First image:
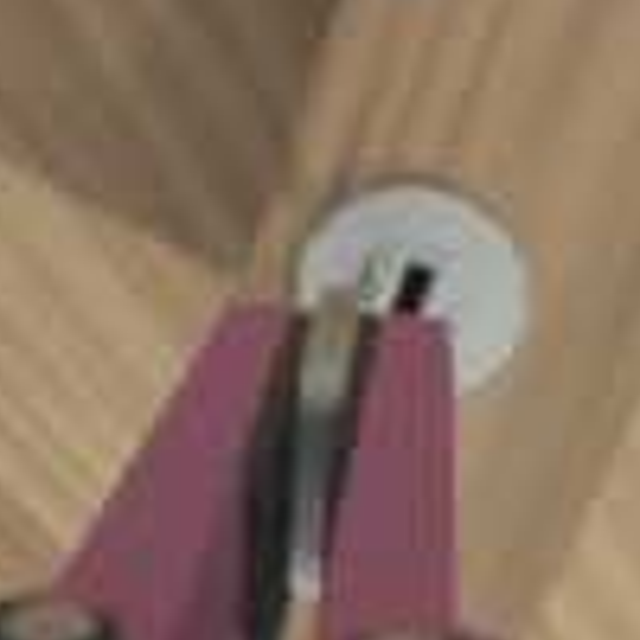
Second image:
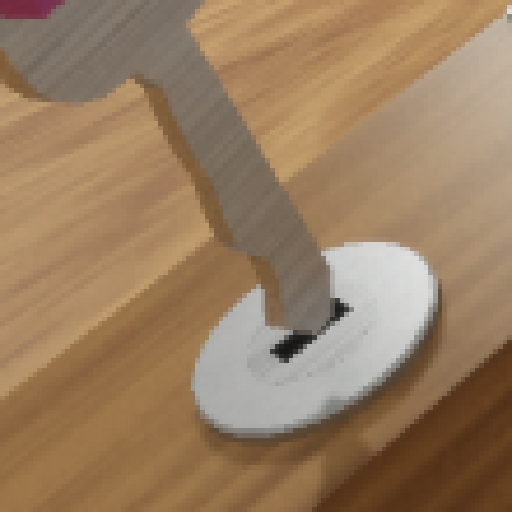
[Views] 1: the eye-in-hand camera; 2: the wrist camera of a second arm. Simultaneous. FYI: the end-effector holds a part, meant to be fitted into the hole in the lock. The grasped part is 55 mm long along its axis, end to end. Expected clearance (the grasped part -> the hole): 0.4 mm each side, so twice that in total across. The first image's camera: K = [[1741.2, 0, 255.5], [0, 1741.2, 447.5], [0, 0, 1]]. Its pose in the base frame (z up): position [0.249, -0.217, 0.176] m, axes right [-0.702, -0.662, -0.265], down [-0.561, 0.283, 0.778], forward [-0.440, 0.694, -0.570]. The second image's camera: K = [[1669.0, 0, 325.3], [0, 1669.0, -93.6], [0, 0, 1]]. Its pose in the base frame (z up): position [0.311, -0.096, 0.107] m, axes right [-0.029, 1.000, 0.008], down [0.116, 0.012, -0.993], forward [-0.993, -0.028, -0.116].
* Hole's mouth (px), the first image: [409, 298]
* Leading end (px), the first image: [370, 288]
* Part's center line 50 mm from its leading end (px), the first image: [323, 472]
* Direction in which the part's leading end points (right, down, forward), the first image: [0.13, -0.38, 0.92]
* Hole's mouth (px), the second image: [311, 330]
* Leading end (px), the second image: [314, 323]
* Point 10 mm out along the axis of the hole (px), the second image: [263, 246]
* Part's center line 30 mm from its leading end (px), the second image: [152, 58]
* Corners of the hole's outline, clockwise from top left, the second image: [268, 351], [335, 297], [353, 308], [285, 364]
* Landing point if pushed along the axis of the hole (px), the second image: [330, 351]
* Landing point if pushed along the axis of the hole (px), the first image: [372, 278]

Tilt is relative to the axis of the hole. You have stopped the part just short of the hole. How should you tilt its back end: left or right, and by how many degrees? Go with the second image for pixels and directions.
Right, 2°

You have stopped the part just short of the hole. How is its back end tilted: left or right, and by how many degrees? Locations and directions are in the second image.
Left, 2°

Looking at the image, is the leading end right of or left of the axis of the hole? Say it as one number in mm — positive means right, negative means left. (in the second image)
+0.5

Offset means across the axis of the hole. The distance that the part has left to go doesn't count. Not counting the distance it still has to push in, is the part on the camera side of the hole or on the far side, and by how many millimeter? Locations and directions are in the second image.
On the camera side, 4.6 mm.

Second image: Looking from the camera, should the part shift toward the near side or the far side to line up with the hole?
Far side

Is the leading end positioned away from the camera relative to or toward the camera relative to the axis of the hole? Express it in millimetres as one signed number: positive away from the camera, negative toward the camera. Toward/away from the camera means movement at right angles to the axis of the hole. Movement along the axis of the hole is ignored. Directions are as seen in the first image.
-1.6
